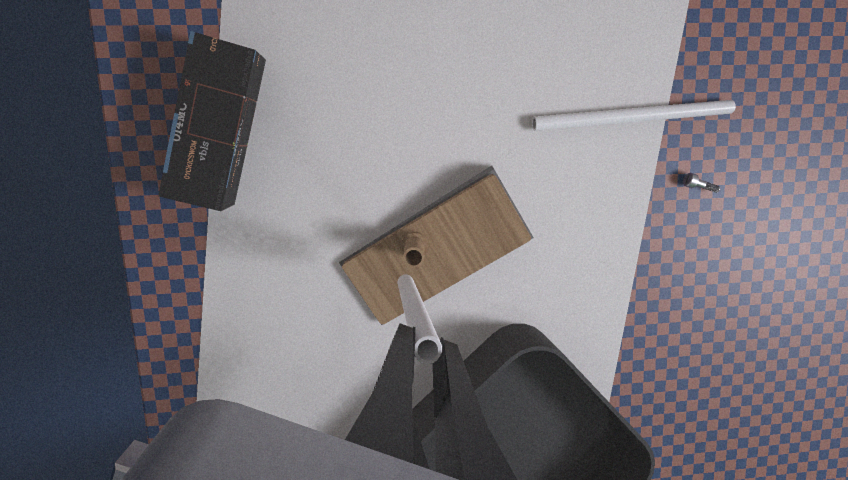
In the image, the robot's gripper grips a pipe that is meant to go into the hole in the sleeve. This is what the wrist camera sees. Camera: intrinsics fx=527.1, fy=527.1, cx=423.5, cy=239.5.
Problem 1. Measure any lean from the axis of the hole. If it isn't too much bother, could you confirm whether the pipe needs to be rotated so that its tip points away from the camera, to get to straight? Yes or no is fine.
No
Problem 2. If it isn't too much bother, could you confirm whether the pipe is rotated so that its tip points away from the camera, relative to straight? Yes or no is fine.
Yes
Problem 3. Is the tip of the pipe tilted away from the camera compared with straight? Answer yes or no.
yes
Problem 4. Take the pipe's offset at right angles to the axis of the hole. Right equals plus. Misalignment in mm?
-3.4 mm
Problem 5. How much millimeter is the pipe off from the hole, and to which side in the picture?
3.4 mm to the left
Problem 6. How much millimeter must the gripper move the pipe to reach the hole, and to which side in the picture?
3.4 mm to the right
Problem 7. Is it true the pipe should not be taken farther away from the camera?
Yes
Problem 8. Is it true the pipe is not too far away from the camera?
No
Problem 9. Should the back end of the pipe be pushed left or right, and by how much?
Left, 4°
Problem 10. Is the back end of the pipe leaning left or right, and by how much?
Right, 4°
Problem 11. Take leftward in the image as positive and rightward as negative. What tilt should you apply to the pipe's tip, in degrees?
-4°
